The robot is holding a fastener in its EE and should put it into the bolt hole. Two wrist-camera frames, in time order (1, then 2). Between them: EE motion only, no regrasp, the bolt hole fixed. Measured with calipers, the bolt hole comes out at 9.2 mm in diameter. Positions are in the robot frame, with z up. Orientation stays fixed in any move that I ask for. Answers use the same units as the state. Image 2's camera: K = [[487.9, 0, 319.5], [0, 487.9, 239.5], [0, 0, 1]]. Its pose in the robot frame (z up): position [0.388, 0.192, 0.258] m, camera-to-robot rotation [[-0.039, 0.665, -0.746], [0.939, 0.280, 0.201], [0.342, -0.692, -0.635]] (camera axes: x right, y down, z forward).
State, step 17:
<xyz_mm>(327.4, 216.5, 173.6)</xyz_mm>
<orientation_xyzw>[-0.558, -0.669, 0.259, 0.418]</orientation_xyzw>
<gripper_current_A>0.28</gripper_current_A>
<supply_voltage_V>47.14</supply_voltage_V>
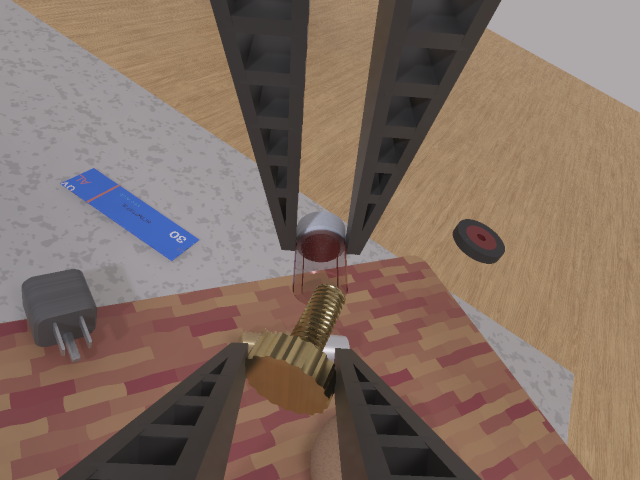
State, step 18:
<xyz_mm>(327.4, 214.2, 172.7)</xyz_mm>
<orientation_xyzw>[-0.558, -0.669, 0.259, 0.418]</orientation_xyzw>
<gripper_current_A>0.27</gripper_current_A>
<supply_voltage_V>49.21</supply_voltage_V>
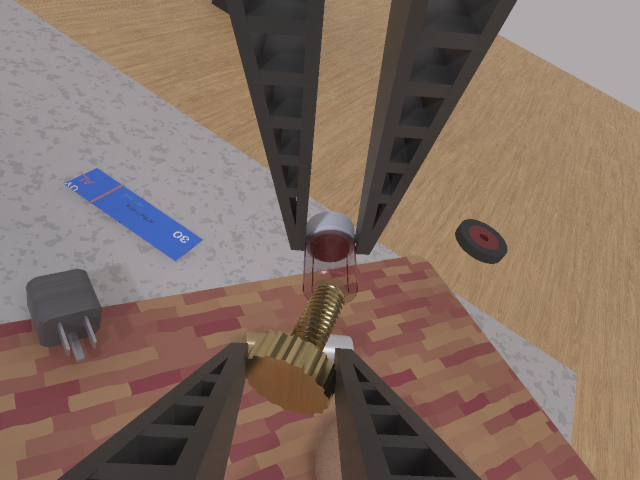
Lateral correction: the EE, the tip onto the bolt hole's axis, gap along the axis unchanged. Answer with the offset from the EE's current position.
(0.0, 0.8, -2.5)

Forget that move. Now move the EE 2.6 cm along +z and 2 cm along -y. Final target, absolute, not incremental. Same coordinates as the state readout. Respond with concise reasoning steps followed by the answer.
Now at (327.4, 214.2, 172.7)
Move by (0.0, -20.0, 26.0)
x: 327.4 + 0.0 = 327.4
y: 214.2 - 20.0 = 194.2
z: 172.7 + 26.0 = 198.7
Answer: (327.4, 194.2, 198.7)
